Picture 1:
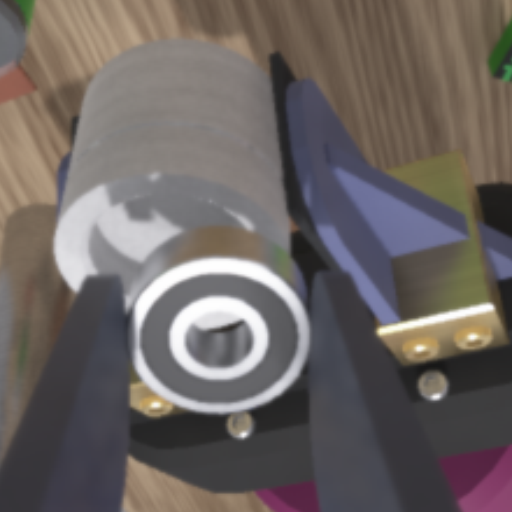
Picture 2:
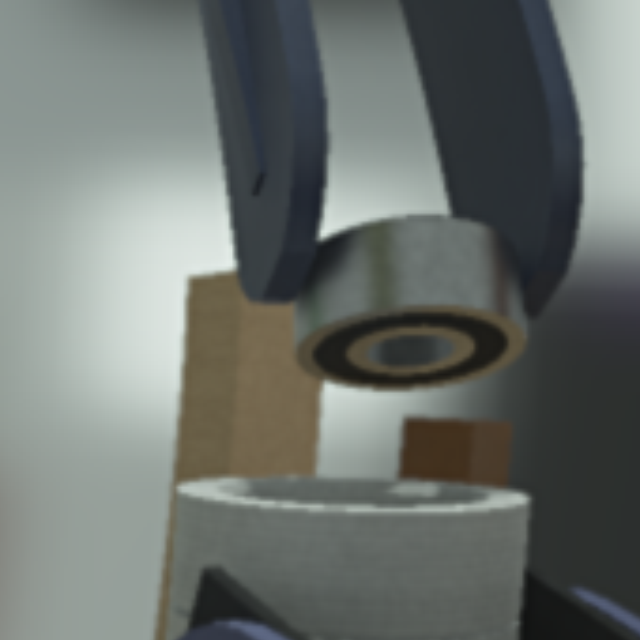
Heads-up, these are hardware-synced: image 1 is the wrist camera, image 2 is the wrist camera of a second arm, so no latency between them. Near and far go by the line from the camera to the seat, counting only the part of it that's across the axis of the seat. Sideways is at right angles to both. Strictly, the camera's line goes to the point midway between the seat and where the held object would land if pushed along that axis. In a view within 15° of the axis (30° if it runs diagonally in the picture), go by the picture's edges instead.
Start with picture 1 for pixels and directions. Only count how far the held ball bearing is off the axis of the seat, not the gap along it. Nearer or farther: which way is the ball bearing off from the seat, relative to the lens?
Nearer
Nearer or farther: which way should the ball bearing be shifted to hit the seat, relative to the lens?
Farther
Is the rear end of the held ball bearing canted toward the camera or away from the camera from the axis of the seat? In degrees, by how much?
19 degrees toward
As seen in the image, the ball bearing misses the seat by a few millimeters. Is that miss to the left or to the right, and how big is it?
To the right, 5.4 mm
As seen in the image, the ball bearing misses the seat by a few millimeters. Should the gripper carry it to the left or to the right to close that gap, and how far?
To the left, 5.4 mm
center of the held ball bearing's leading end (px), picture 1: (218, 304)
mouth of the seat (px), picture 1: (172, 259)
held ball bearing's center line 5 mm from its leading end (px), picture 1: (219, 330)
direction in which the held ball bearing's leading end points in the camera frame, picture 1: [-0.04, -0.50, 0.87]
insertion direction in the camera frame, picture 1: [0.02, -0.76, 0.65]
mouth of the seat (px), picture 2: (352, 492)
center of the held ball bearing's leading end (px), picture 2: (410, 351)
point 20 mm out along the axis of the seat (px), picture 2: (356, 203)
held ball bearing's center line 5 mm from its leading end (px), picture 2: (406, 287)
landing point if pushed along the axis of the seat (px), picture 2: (405, 487)
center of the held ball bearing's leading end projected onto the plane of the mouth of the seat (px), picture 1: (222, 235)
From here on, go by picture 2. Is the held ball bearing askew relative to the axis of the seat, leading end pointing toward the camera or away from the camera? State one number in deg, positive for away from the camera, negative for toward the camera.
-19
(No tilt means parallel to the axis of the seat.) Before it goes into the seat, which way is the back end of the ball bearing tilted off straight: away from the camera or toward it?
The back end is tilted 19° away from the camera.
